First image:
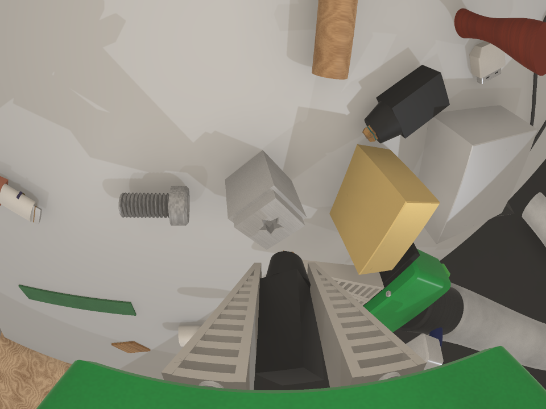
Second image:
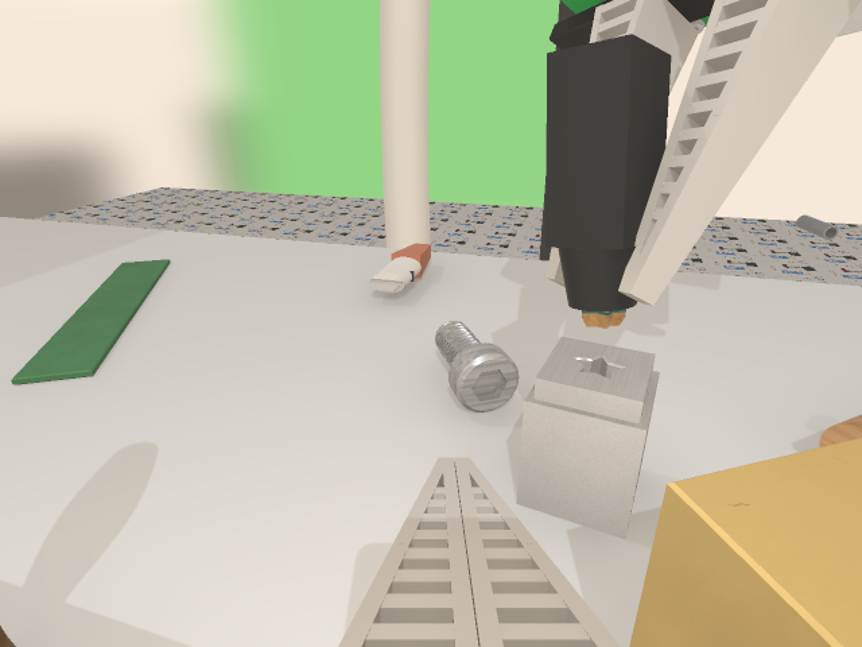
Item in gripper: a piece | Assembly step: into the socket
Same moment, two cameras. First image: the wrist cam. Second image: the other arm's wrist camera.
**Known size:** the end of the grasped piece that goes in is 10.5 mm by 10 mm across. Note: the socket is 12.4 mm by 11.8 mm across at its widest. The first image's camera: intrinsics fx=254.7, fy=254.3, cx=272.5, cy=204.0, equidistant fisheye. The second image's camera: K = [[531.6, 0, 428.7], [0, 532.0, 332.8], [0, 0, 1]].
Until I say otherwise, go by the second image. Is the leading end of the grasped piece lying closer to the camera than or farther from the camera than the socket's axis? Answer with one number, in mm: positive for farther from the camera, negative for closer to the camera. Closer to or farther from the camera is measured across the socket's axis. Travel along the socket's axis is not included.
-7.8
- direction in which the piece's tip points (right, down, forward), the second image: [0.05, 0.97, 0.25]
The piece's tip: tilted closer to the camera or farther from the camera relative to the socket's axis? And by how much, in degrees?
10° closer
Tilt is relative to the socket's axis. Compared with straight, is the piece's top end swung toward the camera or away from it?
The top end is swung away from the camera.
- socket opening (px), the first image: [270, 226]
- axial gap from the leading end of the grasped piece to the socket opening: 15.6 mm
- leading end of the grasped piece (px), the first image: [286, 255]
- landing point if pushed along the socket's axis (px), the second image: [594, 379]
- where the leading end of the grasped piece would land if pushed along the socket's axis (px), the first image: [280, 232]
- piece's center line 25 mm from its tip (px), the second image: [605, 222]
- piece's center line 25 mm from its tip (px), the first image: [288, 297]
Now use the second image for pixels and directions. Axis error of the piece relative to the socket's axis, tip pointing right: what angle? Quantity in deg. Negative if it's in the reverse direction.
5
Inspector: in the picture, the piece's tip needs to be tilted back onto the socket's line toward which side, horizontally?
Left
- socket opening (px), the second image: [597, 365]
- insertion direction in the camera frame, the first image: [-0.19, -0.65, 0.74]
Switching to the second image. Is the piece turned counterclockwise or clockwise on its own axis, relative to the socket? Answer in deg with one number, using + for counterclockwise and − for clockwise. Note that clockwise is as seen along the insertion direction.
-13
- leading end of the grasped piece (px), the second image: [601, 324]
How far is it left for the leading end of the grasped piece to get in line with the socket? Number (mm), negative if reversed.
-0.5
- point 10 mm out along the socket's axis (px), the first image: [274, 240]
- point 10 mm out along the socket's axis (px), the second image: [602, 332]
